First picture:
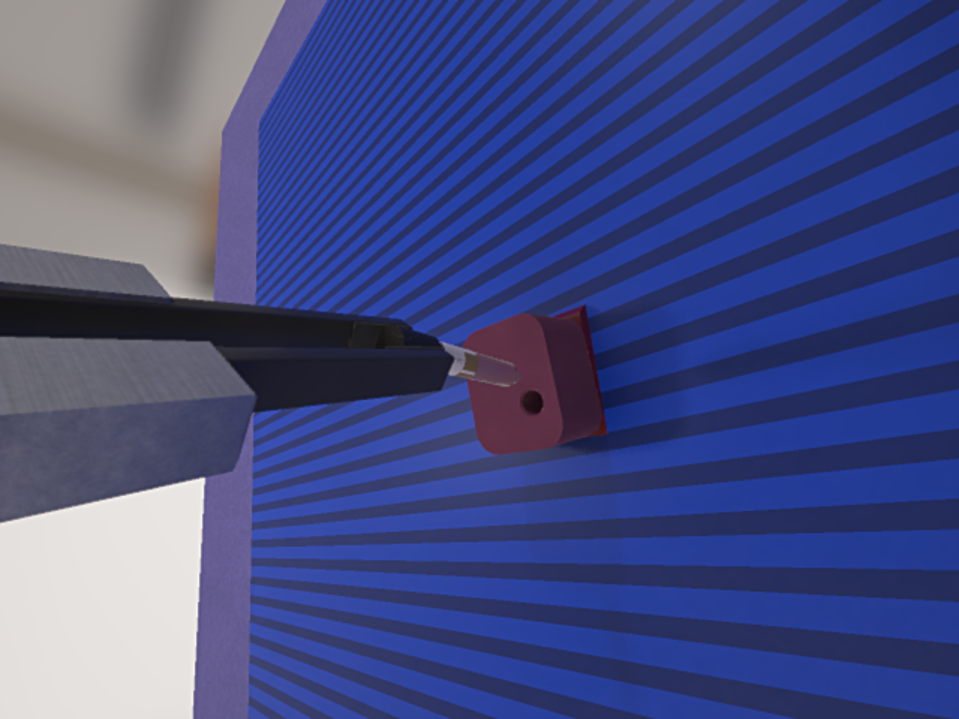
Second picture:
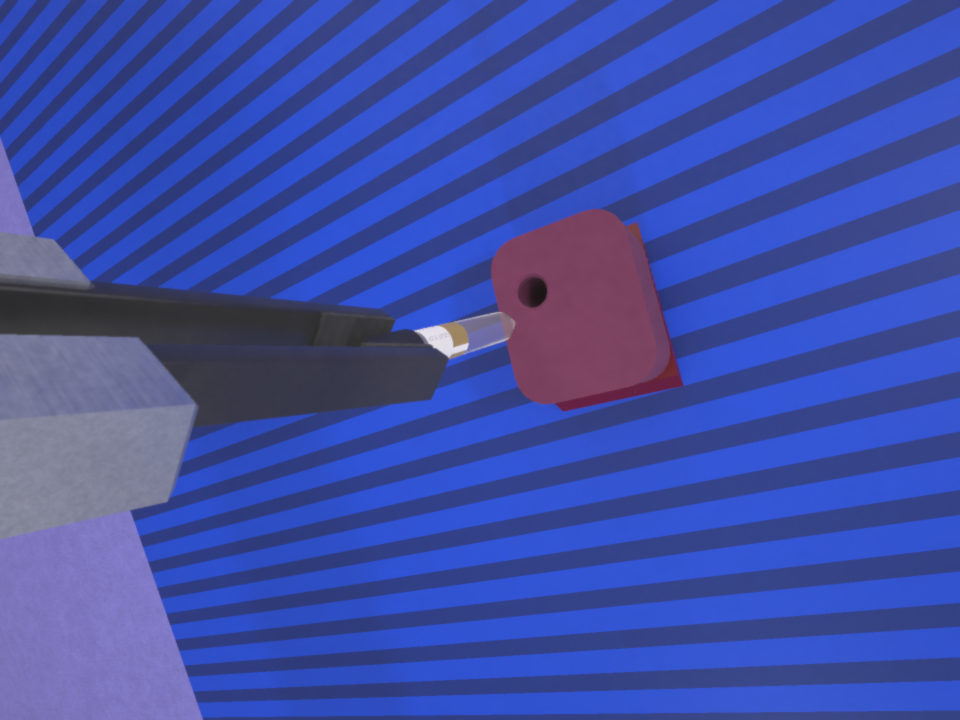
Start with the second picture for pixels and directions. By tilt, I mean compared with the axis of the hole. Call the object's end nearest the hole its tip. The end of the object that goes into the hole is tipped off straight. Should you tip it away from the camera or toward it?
away

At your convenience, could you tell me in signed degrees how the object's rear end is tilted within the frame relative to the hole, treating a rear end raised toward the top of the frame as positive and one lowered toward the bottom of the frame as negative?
-11°

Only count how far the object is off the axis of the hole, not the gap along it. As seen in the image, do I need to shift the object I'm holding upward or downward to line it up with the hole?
upward
